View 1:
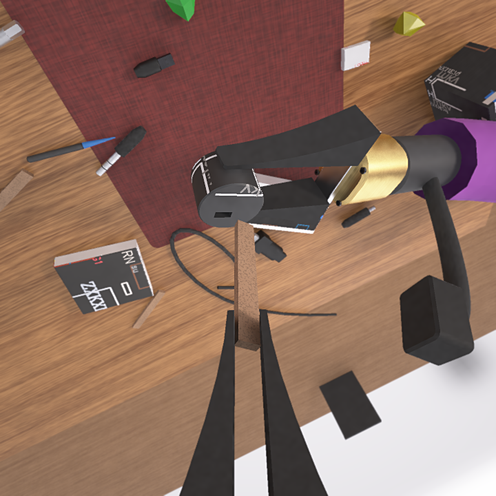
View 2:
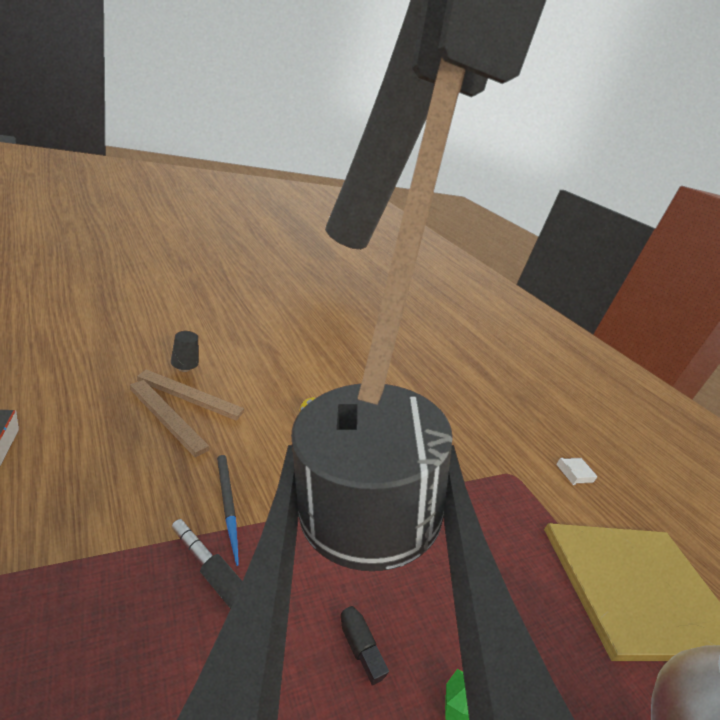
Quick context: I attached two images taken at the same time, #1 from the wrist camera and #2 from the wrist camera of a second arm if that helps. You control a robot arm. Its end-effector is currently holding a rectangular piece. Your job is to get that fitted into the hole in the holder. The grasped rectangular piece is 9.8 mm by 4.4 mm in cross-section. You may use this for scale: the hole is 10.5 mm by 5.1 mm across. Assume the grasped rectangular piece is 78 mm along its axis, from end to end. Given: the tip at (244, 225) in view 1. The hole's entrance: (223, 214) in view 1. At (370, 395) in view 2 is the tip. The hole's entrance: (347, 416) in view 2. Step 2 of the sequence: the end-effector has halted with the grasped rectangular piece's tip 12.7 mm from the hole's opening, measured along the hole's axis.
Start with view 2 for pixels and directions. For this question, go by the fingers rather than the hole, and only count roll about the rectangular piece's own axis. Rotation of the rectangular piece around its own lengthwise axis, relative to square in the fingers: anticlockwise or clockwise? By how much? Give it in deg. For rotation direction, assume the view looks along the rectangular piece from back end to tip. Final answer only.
clockwise, 25.7°

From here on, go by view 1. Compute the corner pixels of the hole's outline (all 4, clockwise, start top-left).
(215, 212), (232, 212), (230, 217), (213, 217)

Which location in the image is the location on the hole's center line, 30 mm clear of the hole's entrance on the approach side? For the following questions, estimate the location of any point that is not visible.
(234, 256)

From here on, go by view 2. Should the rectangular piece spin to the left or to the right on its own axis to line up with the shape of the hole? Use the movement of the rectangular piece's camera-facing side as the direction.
right

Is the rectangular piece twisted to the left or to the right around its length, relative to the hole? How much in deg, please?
left, 11.0°

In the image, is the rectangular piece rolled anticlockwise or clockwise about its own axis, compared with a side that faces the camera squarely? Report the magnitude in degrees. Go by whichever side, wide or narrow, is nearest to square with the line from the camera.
clockwise, 3.7°

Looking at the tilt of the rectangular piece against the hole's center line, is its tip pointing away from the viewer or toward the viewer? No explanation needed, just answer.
toward

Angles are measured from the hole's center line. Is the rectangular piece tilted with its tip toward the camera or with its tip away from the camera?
It's tilted 17.0° with its tip toward the camera.

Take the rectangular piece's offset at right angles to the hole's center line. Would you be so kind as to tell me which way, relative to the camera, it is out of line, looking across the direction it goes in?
Toward the camera

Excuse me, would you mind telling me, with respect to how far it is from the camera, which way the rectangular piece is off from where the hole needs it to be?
Too near the camera

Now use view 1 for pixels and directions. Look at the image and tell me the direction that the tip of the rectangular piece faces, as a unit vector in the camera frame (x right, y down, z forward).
[-0.03, -0.63, 0.78]

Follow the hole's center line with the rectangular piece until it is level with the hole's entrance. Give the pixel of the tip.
(239, 208)

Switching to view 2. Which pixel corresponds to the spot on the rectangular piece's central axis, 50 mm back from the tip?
(427, 168)

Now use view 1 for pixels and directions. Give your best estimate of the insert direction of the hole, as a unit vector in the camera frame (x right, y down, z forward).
[-0.25, -0.81, 0.53]

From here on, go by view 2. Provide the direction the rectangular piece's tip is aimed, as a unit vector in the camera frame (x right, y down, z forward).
[-0.23, 0.95, 0.21]

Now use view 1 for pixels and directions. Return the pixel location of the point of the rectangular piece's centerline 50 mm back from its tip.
(245, 290)

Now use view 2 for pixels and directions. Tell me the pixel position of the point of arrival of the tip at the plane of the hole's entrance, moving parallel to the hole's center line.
(370, 438)

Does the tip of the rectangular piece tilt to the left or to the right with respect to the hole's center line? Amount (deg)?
left, 13.6°

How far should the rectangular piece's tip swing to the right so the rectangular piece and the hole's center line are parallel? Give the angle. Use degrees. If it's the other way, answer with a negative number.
+13.6

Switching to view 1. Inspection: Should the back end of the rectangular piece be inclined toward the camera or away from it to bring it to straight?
The back end should be inclined 19.5° away from the camera.
